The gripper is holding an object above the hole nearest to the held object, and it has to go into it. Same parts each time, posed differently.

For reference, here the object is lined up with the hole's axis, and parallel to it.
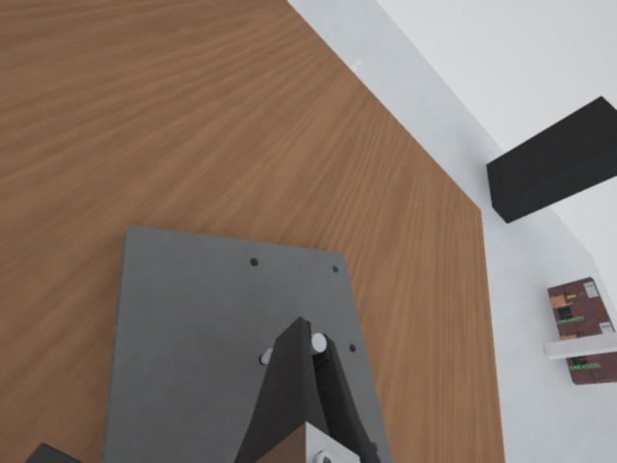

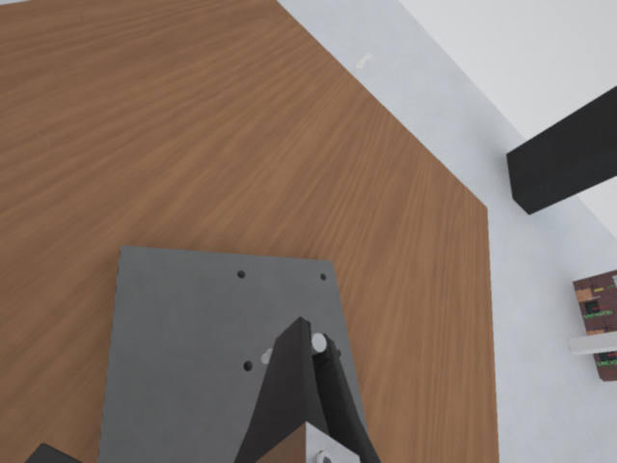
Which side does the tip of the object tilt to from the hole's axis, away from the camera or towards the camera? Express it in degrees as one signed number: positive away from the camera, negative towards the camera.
-4

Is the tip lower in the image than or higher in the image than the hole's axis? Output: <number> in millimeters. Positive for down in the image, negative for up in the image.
-1

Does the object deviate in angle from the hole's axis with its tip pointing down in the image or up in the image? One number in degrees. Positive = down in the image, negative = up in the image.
0
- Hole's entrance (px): x=248, y=365
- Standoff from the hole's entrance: 22 mm

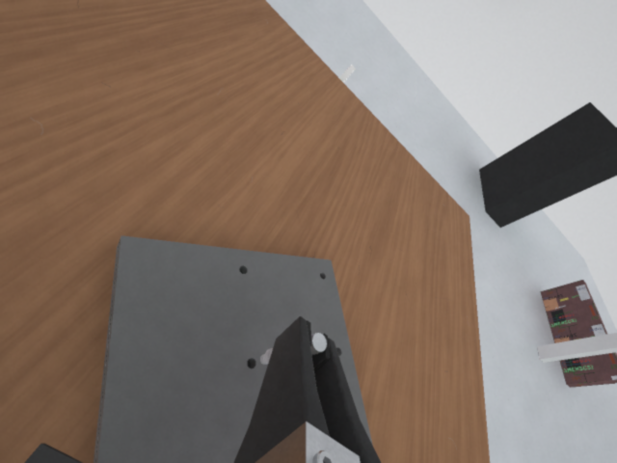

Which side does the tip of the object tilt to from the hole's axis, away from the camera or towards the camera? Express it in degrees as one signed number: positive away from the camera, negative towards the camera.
0

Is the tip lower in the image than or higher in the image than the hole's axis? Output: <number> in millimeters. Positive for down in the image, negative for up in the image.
0

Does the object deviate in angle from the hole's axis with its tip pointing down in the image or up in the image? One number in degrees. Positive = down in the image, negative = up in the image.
-1
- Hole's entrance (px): x=251, y=363
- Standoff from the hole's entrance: 14 mm

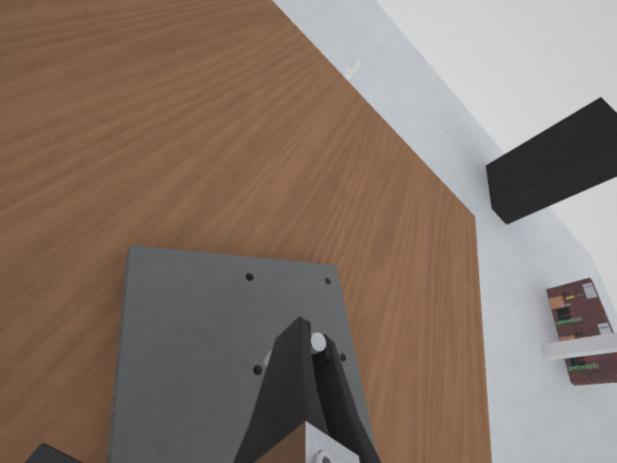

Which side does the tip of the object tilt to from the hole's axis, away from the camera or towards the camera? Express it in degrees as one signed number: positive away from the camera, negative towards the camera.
2

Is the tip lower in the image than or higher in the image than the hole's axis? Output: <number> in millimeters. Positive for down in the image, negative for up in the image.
-3

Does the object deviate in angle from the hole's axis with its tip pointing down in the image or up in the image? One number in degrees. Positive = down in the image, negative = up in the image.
2
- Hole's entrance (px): x=257, y=370
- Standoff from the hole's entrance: 17 mm

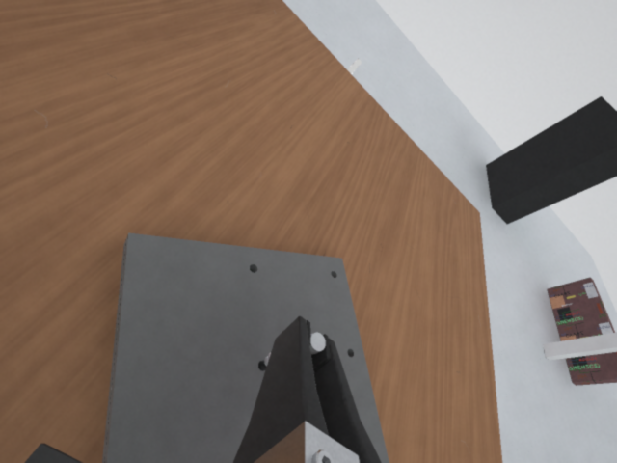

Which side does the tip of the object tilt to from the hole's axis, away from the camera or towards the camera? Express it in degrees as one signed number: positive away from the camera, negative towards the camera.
3

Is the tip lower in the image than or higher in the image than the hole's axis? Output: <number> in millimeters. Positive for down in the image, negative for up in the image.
-1

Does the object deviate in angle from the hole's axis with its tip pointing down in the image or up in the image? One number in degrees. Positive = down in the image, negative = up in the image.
3
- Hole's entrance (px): x=262, y=365
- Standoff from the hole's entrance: 5 mm

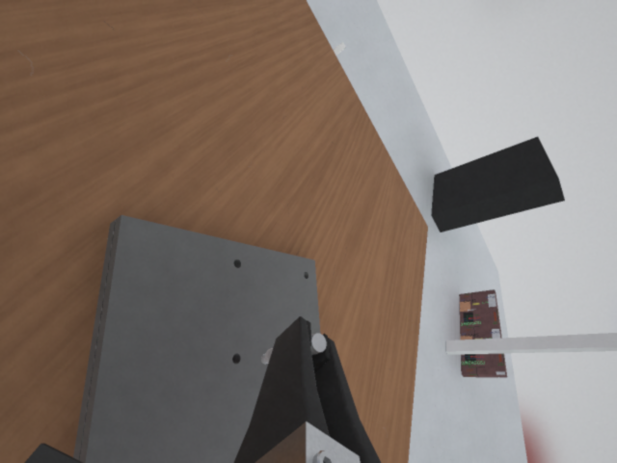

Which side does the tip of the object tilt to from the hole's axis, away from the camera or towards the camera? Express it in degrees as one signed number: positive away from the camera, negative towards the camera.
13

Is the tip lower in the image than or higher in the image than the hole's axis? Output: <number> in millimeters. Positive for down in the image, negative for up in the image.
0

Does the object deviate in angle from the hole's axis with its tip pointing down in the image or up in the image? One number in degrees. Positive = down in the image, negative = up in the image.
7
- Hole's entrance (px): x=236, y=358
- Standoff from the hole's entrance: 23 mm

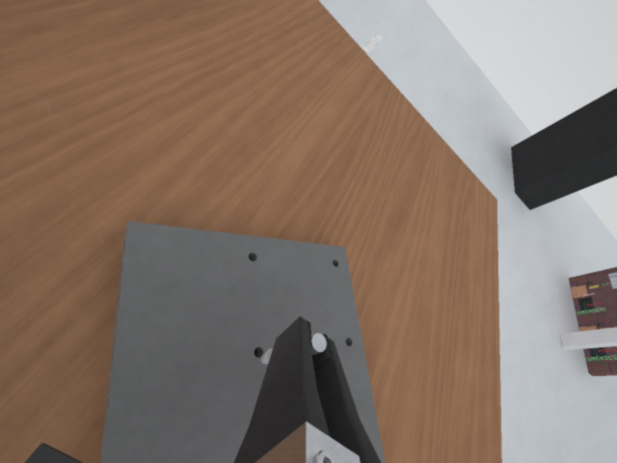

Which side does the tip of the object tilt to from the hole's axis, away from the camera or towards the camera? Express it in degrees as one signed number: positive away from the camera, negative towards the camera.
-3

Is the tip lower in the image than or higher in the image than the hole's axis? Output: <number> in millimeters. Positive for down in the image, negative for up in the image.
4

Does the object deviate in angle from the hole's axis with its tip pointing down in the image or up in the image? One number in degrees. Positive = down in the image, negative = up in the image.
4
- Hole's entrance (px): x=258, y=352
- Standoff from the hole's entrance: 8 mm

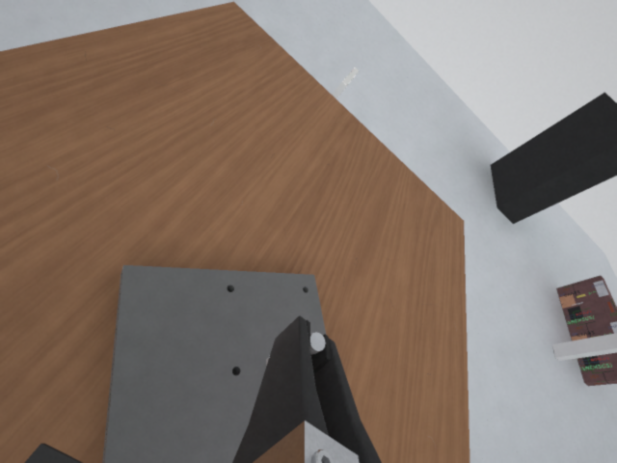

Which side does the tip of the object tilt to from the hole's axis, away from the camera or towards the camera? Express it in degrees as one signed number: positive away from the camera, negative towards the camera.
2

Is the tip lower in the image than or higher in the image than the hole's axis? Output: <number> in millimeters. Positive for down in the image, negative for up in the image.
2

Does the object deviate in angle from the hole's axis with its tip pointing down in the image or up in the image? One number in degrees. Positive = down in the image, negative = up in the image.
2
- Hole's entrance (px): x=236, y=371
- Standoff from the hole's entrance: 50 mm
